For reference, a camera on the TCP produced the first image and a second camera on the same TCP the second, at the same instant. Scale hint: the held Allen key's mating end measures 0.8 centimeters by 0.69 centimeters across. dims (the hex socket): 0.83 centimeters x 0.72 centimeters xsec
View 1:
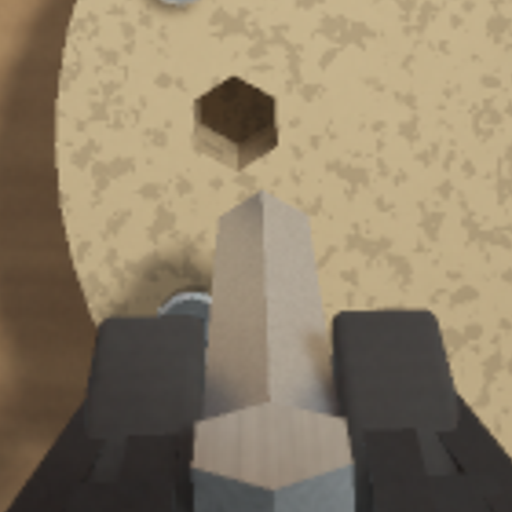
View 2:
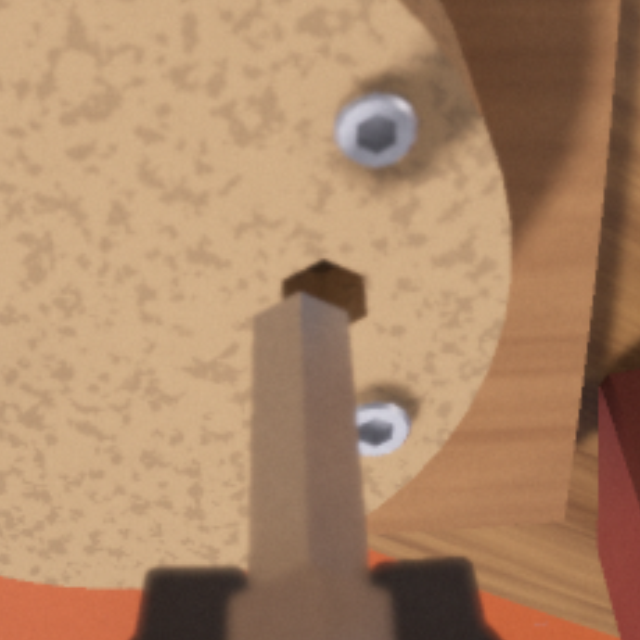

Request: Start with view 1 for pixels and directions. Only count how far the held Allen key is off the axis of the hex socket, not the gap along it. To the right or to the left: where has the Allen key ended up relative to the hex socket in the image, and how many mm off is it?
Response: To the right, 2.3 mm

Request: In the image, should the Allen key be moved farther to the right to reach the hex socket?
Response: No

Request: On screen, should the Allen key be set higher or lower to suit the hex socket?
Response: higher

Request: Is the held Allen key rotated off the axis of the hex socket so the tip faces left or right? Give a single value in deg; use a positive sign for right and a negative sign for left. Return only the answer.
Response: 0.0

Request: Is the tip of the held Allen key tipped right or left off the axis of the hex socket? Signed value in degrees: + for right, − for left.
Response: 0.0
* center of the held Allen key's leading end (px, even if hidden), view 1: (263, 241)
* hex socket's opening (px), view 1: (235, 123)
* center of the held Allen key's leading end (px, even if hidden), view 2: (301, 331)
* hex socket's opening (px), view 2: (324, 298)
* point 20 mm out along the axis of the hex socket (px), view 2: (334, 459)
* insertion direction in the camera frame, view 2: [0.01, -0.38, 0.93]
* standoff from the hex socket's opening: 12.4 mm
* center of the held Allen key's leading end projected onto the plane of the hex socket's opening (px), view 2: (298, 240)
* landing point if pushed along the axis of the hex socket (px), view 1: (262, 194)

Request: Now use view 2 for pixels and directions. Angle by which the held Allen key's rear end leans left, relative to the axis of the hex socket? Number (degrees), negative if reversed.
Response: 0.0

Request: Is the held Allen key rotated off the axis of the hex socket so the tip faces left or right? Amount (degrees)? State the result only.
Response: 0.0 deg
